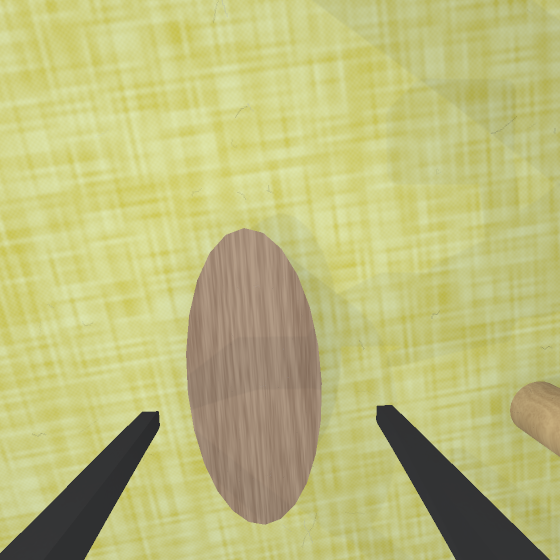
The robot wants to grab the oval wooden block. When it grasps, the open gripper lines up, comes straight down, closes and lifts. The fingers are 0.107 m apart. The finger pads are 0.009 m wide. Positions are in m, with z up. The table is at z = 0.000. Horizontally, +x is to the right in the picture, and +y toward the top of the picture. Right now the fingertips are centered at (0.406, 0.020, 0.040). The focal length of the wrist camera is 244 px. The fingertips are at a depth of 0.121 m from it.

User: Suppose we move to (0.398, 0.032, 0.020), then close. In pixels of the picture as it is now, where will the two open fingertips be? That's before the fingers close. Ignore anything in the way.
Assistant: (158, 374) and (347, 370)

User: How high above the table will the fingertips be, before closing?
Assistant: 0.020 m

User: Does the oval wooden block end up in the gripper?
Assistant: Yes

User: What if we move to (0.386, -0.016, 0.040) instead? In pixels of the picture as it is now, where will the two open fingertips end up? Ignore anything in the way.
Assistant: (121, 487) and (334, 478)

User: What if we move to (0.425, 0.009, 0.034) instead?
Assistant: (201, 429) and (404, 423)
